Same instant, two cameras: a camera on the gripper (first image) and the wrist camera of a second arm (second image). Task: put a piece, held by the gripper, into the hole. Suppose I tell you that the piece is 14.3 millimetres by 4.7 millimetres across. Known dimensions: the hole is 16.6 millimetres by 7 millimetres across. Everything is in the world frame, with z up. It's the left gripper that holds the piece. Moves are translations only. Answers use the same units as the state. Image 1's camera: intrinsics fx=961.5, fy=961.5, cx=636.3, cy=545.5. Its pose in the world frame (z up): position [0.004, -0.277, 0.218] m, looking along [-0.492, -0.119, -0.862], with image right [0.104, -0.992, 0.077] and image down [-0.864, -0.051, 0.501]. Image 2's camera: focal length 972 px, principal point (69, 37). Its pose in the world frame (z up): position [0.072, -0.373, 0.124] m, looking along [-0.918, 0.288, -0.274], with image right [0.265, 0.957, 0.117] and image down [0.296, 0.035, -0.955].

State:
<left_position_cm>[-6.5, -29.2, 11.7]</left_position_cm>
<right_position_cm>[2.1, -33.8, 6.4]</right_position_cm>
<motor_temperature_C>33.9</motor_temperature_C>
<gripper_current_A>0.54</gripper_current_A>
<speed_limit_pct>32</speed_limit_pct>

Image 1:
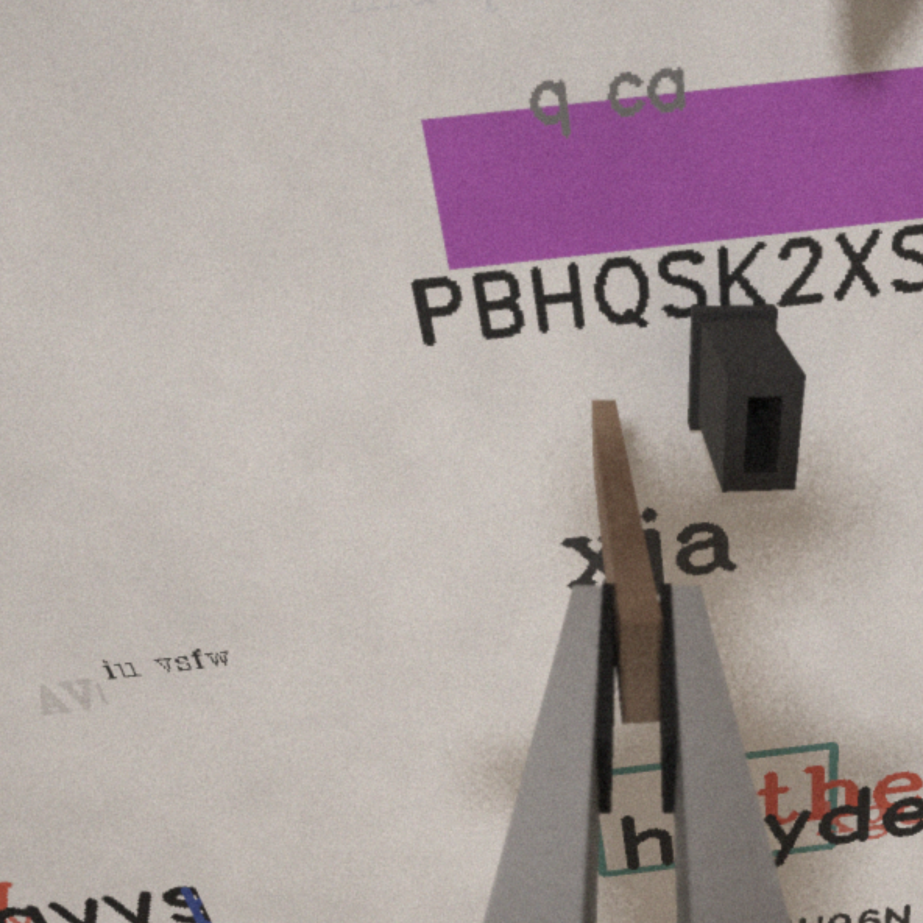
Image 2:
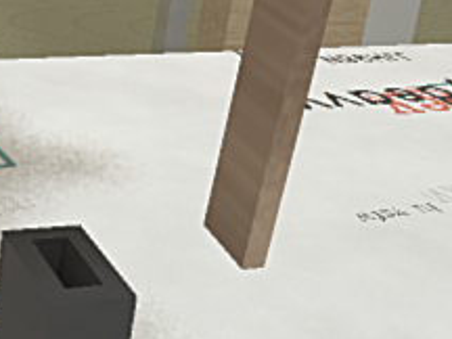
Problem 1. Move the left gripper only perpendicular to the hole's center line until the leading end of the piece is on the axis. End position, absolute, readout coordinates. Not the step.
[-6.3, -32.4, 11.7]
